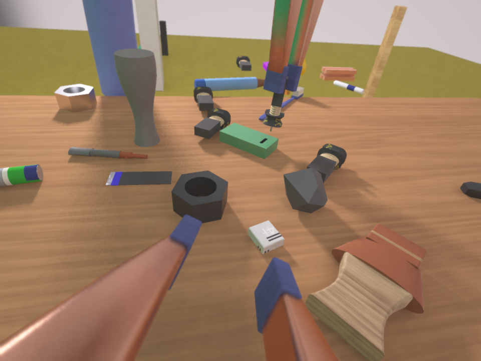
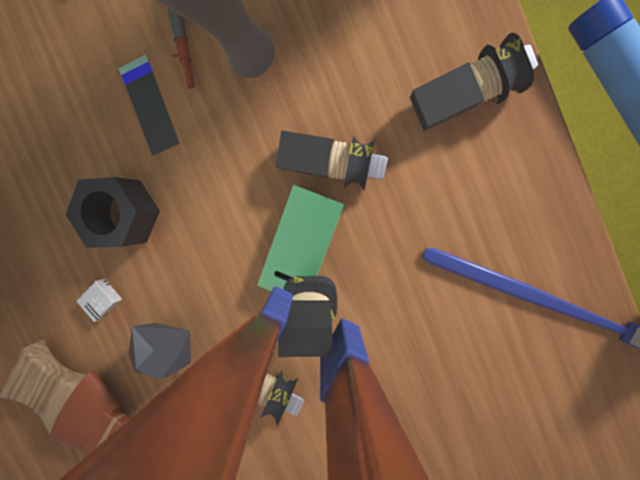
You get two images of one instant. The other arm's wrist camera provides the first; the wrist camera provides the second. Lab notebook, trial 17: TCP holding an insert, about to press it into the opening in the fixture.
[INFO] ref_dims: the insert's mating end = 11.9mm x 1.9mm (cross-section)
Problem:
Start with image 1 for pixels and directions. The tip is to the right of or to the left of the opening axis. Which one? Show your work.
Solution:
Tip at (271, 130), opening at (263, 140)
Gap along the axis ≈ 6.4 mm
Pushed straight in, it lands at (270, 135)
Its miss has a component of 5.6 px to the right
Scale that way ≈ 0.92 px/mm
Offset = 5.6 / 0.92 = 6.1 mm
Answer: right
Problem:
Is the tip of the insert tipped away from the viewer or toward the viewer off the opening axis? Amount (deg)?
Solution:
toward, 7°
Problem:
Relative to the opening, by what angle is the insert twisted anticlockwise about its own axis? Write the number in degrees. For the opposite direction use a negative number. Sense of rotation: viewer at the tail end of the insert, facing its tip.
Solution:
21
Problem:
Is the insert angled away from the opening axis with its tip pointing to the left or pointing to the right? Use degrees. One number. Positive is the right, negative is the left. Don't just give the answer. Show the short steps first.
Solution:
Tip at (271, 130)
30 mm back along its center line: (277, 102)
If it were straight, that would be at (275, 103)
The difference has a component of 1.7 px to the right
At about 0.97 px/mm, that's 1.7 / 0.97 = 1.8 mm
Its tail end leans asin(1.8 / 30) = 3° that way, so its tip points to the left
Answer: -3
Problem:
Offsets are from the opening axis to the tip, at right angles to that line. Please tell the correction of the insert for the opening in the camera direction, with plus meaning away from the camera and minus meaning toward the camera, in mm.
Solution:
-14.6 mm
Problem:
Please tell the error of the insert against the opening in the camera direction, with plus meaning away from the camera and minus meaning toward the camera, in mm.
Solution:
+14.6 mm
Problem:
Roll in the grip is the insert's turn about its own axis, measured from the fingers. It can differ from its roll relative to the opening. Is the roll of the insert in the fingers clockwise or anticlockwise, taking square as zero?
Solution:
anticlockwise
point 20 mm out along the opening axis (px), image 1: (266, 123)
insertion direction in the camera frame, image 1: [-0.08, 0.79, 0.60]
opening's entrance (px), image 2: (285, 277)
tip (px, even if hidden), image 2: (310, 290)
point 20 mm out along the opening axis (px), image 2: (275, 286)
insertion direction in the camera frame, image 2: [0.13, -0.10, 0.99]
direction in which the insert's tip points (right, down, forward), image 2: [0.00, -0.15, 0.99]
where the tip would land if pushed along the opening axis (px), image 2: (312, 287)
